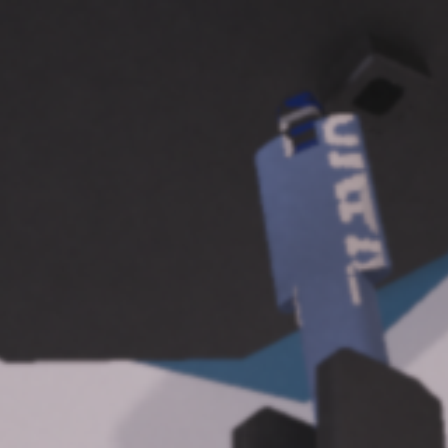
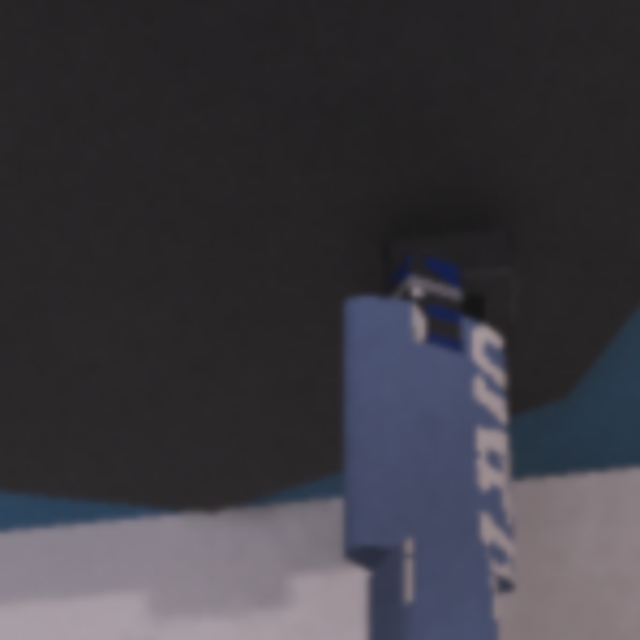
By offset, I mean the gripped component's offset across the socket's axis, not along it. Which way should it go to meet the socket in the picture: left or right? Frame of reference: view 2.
Right

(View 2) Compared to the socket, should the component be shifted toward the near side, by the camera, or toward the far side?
Toward the far side, 10 mm.

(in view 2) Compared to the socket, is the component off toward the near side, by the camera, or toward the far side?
Toward the near side, 10 mm.

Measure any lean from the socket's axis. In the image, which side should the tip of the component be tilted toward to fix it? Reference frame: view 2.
Left

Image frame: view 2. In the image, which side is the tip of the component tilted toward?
Right

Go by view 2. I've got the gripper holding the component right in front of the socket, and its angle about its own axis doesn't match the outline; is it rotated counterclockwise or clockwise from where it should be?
It's rotated 26.3° clockwise from where it should be.

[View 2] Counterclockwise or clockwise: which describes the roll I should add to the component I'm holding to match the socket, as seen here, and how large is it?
Counterclockwise, 26.3°.
